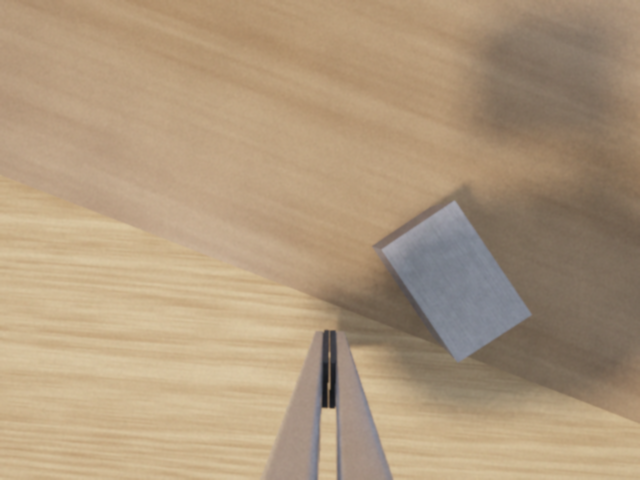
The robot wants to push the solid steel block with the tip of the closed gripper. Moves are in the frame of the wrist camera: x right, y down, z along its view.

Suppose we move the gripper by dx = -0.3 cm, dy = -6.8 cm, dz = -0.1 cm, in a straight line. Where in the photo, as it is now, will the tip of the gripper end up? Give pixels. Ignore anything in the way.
(319, 153)

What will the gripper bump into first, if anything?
Nothing
